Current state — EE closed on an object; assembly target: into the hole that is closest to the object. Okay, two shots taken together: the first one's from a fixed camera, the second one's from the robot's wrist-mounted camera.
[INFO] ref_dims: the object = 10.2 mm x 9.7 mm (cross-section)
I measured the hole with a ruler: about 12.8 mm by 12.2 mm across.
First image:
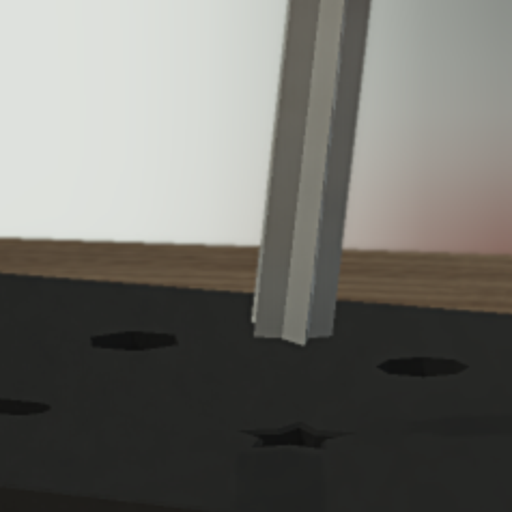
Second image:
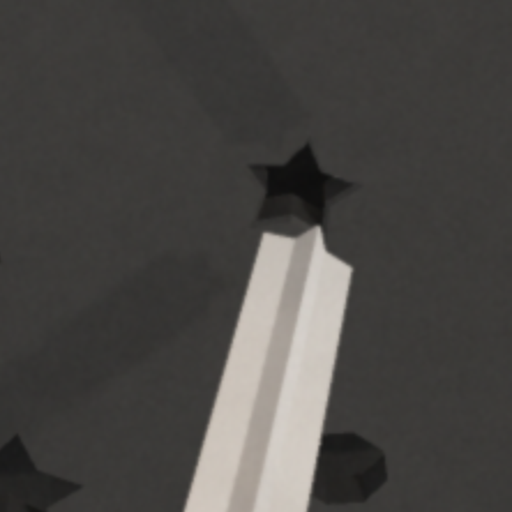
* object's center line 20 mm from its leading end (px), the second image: [272, 388]
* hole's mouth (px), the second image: [297, 191]
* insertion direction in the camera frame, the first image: [0.01, 0.98, 0.20]
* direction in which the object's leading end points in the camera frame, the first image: [-0.10, 0.95, 0.29]

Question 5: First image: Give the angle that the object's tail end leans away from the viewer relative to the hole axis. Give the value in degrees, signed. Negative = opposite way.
-5

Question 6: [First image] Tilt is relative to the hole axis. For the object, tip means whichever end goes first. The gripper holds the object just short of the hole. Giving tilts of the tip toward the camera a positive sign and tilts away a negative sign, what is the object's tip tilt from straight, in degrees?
-5°
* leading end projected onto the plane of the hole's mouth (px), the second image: [303, 190]
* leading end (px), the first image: [288, 332]
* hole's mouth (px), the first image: [293, 436]
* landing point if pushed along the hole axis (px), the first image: [288, 435]

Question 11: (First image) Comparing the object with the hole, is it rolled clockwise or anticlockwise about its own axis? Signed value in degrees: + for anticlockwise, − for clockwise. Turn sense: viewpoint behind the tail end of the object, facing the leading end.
-9
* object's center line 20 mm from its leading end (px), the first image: [306, 173]
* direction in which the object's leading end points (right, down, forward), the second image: [0.20, -0.37, 0.91]

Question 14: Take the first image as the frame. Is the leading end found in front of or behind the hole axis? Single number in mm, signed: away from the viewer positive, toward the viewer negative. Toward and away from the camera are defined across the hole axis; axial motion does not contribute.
0.2
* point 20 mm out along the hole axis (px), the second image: [296, 305]
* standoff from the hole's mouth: 13.0 mm
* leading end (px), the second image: [302, 261]

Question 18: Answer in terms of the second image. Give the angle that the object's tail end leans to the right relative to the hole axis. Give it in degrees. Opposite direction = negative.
-8

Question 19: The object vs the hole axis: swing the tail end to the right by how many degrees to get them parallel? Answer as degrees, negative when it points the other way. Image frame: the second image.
8
